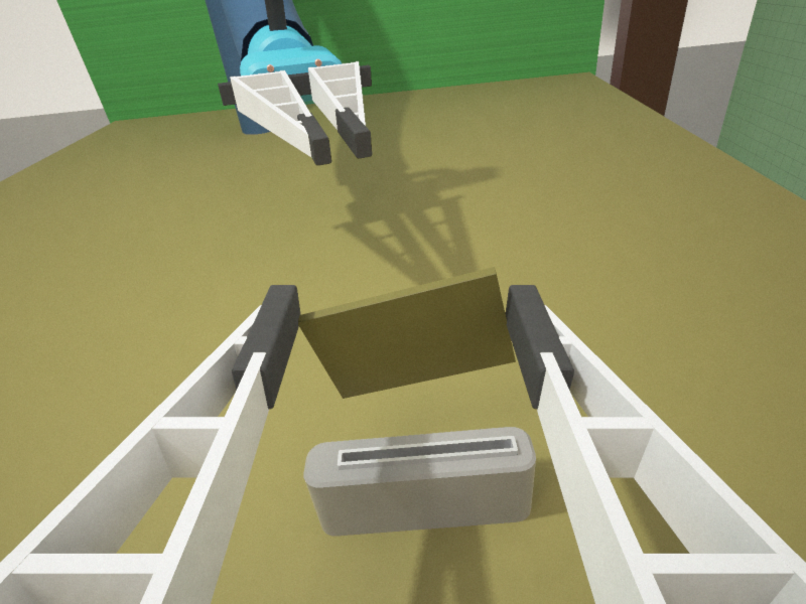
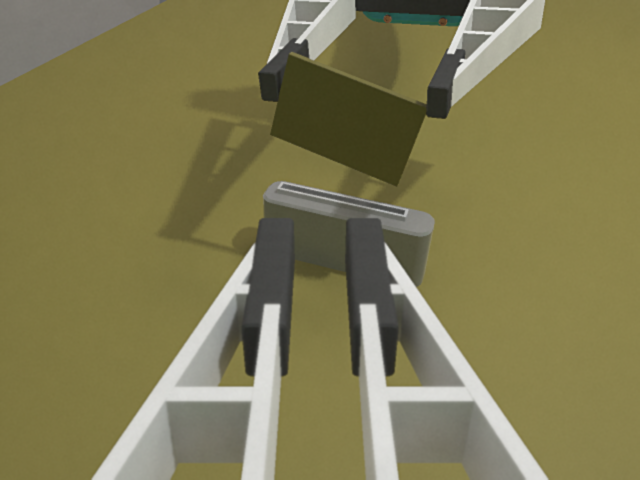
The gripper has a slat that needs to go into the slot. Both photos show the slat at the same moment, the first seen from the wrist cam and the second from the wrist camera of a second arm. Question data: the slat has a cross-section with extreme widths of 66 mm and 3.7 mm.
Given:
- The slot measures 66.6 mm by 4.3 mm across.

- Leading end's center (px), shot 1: [426, 377]
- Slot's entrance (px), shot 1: [426, 450]
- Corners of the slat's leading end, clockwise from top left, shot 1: [343, 391], [513, 354], [516, 362], [342, 399]
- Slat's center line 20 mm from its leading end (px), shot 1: [411, 340]
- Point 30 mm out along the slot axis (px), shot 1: [420, 396]
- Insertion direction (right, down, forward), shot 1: [0.10, 0.81, 0.57]
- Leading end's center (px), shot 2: [333, 159]
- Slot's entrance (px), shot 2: [341, 198]
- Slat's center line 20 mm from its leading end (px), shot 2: [345, 122]
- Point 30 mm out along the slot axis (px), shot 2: [345, 148]
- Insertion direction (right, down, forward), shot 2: [-0.04, 0.78, 0.62]
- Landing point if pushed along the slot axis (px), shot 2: [330, 208]
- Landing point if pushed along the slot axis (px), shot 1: [431, 428]
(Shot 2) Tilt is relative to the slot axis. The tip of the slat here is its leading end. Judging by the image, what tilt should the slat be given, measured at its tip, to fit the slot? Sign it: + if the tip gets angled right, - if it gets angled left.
12°
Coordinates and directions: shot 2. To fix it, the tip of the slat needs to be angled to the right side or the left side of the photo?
It needs to be angled to the right side.
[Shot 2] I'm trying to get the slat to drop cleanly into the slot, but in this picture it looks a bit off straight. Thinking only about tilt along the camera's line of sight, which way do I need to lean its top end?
Toward the camera
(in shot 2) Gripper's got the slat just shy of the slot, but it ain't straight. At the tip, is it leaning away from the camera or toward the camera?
Toward
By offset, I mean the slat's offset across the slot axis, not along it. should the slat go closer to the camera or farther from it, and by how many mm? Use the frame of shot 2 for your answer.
farther from the camera, 9.3 mm
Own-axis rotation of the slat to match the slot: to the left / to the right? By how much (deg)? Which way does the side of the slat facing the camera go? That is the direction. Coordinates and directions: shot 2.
1° right
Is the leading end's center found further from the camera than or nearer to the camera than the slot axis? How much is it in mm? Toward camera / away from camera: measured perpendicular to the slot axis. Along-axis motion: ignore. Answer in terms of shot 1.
10.3 mm further
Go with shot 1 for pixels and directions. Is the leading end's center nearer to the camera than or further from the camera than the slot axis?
Further
